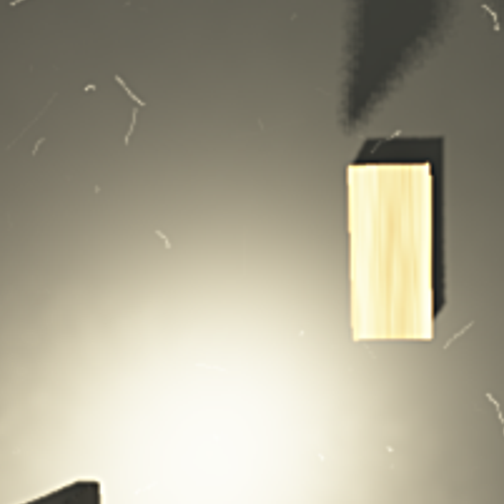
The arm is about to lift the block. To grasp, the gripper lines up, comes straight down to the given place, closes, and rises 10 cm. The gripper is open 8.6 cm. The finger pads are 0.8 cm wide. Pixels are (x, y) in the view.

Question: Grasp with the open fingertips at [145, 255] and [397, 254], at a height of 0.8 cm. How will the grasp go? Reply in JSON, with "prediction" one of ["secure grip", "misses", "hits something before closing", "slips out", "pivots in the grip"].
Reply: {"prediction": "hits something before closing"}
